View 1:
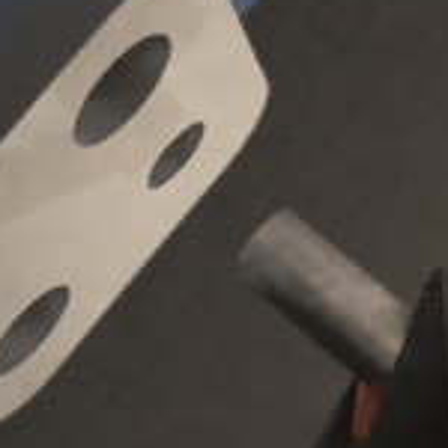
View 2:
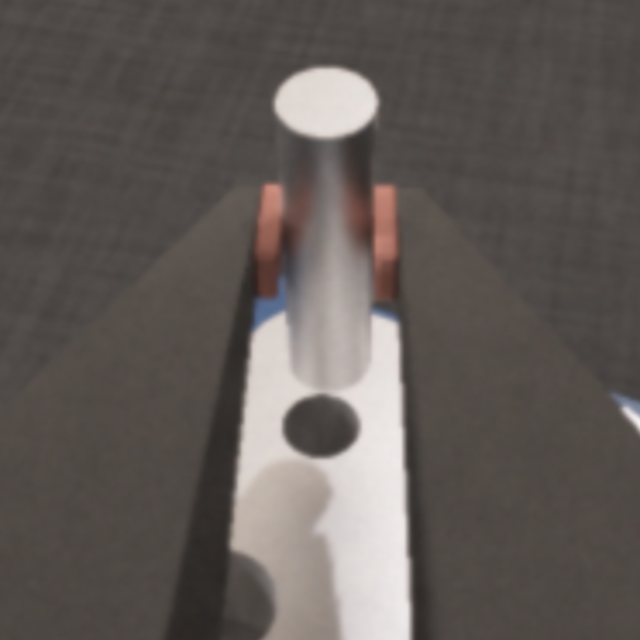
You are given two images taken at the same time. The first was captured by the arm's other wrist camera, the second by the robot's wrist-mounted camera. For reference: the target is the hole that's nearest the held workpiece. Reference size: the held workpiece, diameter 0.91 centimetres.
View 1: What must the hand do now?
Tilt the held workpiece's rear end 3 deg away from the camera, pivoting on its tip. Shift the held workpiece 1 mm up in the image and 1 mm away from the camera. Then slide it straight in.
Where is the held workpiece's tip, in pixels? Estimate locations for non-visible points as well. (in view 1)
(262,242)
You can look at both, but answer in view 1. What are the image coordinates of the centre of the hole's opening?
(176,155)
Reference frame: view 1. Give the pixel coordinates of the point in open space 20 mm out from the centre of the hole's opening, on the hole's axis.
(315,269)
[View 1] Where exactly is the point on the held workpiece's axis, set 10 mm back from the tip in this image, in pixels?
(332,301)
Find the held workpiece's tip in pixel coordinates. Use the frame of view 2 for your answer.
(329,357)
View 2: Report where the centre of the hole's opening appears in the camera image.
(321,425)
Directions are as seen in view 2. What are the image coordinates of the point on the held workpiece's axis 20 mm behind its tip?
(328,236)
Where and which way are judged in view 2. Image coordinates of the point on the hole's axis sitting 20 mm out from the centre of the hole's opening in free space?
(320,312)
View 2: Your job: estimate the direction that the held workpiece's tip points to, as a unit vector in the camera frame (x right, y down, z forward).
[-0.01, 0.72, 0.70]
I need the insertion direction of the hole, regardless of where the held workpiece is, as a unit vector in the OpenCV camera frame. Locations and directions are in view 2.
[-0.01, 0.75, 0.66]
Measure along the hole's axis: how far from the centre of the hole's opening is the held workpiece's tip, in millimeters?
14 mm
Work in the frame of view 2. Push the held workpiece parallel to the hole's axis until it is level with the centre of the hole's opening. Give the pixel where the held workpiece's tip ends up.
(329,434)
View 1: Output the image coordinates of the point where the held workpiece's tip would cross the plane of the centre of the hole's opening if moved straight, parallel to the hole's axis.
(166,164)
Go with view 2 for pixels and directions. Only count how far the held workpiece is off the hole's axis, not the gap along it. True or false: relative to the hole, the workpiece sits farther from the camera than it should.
False
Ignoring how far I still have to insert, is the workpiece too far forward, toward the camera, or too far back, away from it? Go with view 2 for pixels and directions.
It's too far forward.
